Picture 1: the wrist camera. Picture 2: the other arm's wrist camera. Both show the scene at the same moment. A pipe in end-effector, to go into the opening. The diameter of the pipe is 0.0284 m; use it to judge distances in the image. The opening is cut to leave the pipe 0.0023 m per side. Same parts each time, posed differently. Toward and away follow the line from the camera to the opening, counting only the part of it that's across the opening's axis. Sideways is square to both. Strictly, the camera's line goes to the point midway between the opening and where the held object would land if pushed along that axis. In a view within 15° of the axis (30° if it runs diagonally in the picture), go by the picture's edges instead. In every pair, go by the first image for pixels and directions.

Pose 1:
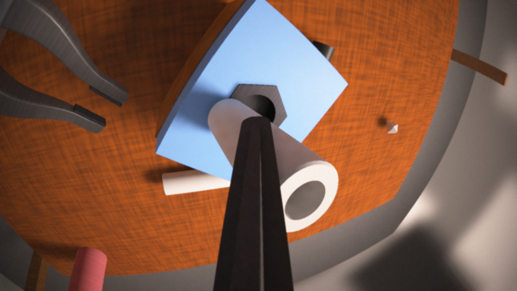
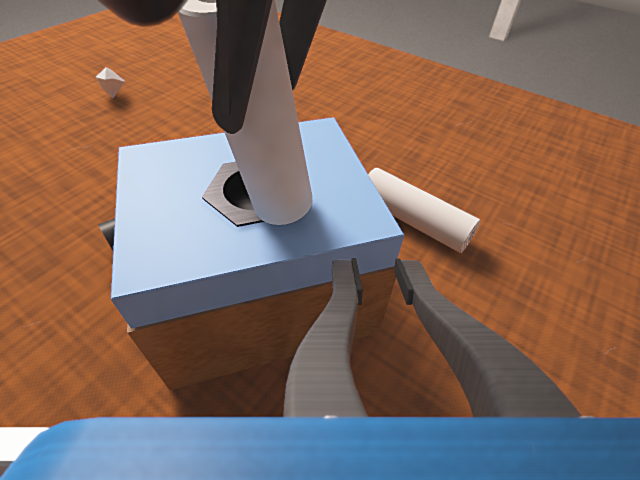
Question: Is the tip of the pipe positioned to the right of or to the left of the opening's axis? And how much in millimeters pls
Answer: 16.3 mm left
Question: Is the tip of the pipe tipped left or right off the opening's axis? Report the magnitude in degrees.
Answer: 8° left
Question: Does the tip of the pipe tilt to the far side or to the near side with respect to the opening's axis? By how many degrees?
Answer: 6° to the far side
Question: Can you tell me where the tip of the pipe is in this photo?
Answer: (228, 119)
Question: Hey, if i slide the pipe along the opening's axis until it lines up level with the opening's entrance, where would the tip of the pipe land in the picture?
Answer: (227, 117)

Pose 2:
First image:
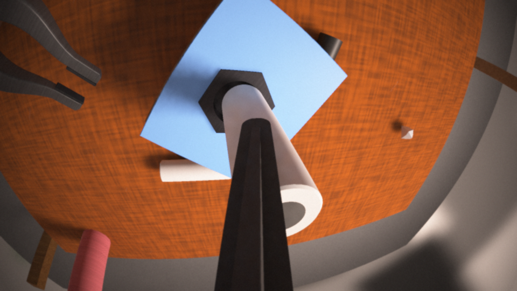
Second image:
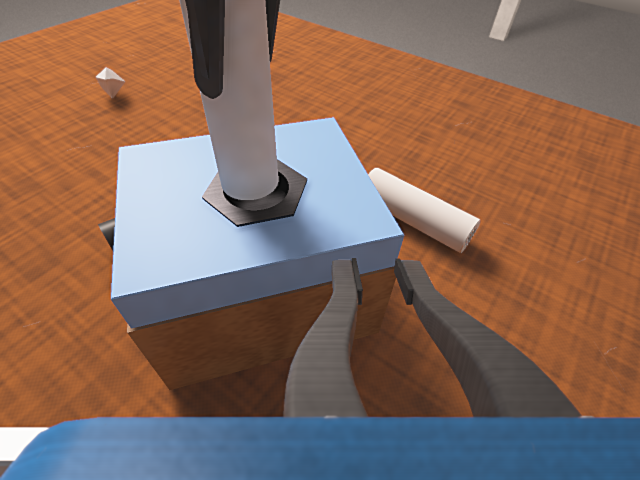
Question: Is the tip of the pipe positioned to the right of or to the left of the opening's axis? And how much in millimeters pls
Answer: 3.3 mm right
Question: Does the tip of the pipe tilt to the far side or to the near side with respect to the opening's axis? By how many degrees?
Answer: 1° to the far side
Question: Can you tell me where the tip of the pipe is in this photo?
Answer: (243, 104)
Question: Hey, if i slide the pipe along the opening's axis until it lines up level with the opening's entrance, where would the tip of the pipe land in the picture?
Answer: (242, 103)

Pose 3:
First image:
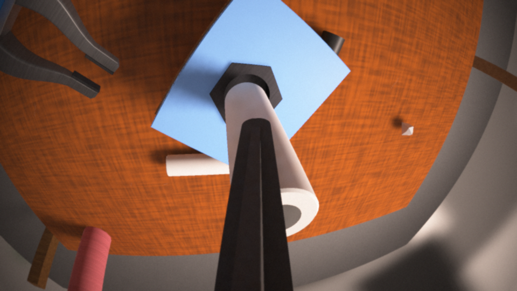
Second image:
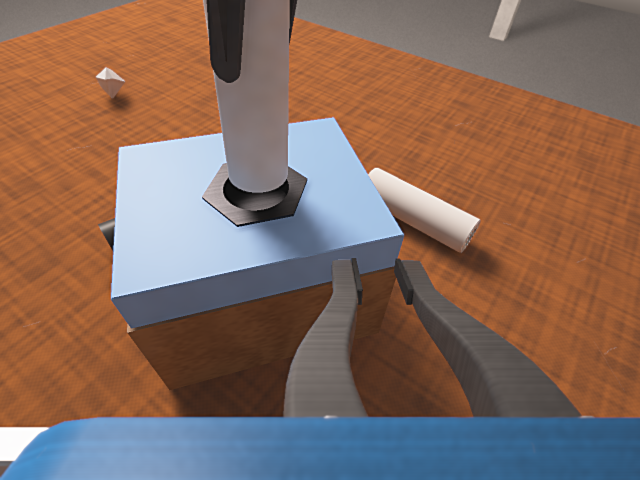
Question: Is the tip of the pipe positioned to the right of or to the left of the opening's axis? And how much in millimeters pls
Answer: 2.4 mm left
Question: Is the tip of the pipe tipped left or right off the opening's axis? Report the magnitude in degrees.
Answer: 2° right
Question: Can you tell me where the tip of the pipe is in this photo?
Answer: (246, 102)
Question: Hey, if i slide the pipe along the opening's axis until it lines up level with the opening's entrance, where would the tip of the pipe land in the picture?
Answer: (243, 96)

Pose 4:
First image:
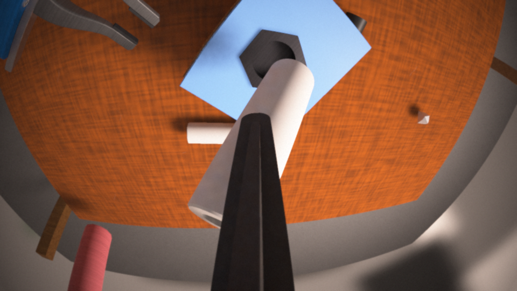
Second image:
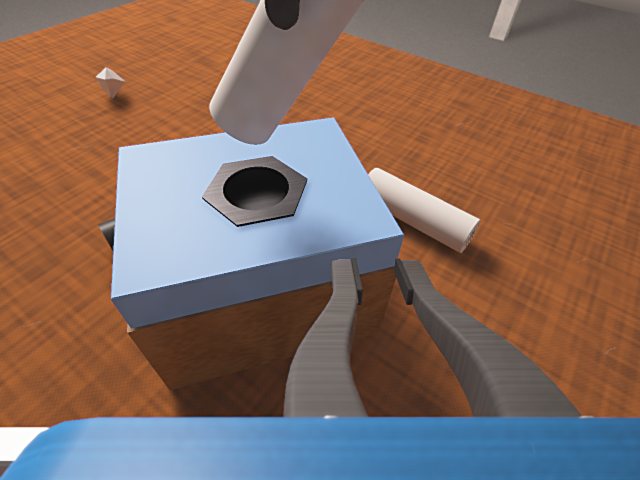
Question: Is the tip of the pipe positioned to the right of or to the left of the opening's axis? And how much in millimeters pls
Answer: 3.2 mm right
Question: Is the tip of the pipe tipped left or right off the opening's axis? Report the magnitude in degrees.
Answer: 32° right
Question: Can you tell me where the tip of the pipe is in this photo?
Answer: (291, 79)
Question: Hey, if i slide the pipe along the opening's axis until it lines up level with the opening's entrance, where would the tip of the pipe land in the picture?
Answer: (279, 61)
